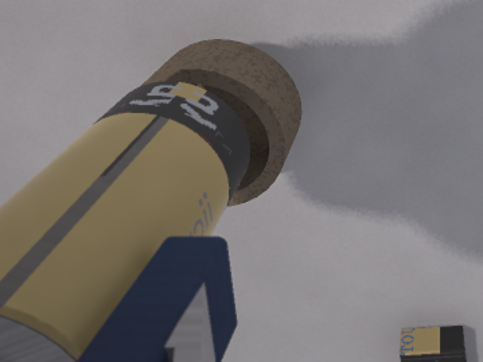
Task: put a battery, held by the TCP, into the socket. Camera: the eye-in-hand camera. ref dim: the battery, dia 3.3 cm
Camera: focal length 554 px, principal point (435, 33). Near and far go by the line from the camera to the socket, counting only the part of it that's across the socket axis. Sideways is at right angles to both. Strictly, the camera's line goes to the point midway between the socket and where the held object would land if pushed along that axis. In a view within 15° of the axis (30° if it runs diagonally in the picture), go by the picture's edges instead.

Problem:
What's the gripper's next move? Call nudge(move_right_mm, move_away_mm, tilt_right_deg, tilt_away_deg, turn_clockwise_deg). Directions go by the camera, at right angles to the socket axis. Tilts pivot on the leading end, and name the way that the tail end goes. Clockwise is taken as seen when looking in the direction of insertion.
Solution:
nudge(4.4, 5.6, 1, 1, 0)
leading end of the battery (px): (180, 143)
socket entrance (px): (204, 142)
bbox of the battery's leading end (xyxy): [109, 80, 250, 200]
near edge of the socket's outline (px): (237, 97)
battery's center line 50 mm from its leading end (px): (38, 322)
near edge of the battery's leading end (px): (215, 94)
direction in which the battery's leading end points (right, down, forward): [0.00, -0.36, 0.93]
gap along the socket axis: 11.5 mm
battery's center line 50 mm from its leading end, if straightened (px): (40, 327)
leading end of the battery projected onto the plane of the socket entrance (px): (199, 118)
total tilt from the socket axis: 1°
